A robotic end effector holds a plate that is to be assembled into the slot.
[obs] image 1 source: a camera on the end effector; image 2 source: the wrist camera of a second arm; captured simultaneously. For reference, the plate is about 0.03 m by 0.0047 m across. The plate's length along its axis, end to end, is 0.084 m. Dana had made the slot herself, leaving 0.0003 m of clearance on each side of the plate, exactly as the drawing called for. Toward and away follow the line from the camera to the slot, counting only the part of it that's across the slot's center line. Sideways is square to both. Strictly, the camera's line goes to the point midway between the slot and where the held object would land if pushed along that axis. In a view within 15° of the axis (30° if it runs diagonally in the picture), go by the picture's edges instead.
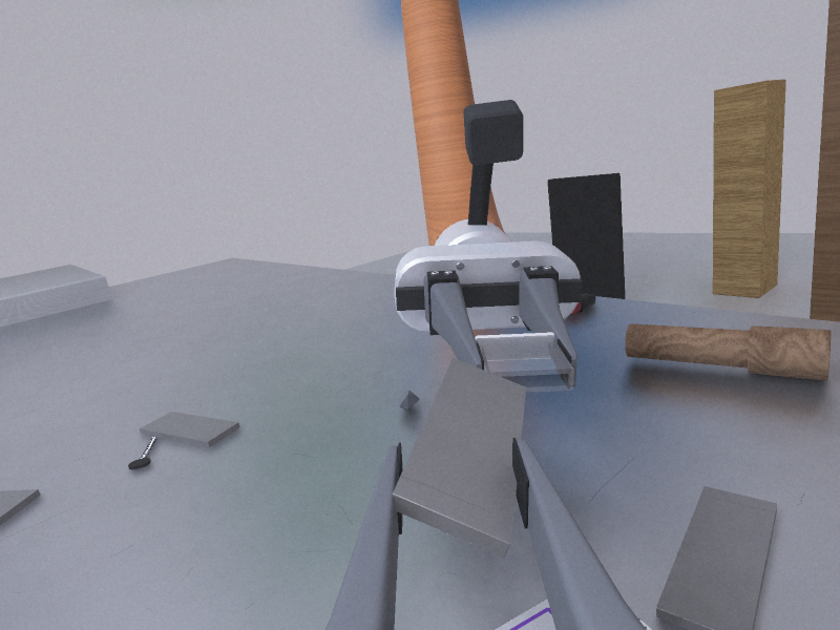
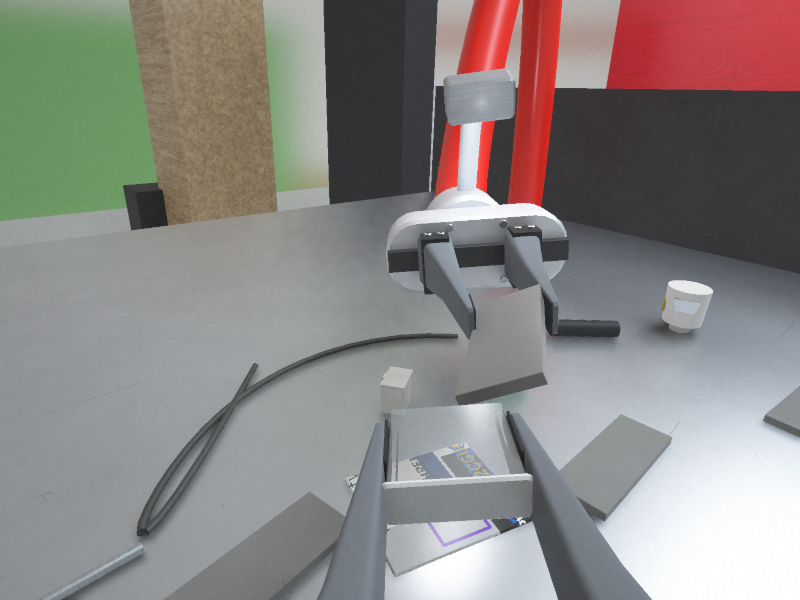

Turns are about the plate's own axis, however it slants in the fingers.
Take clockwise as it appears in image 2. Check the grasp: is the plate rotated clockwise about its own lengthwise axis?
No
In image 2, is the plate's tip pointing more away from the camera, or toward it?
Toward
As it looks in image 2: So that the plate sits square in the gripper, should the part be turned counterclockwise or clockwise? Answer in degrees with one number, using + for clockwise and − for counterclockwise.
21
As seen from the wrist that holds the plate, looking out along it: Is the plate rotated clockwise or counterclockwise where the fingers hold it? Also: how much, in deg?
Clockwise, 21°
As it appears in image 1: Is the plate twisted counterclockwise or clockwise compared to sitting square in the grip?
Clockwise
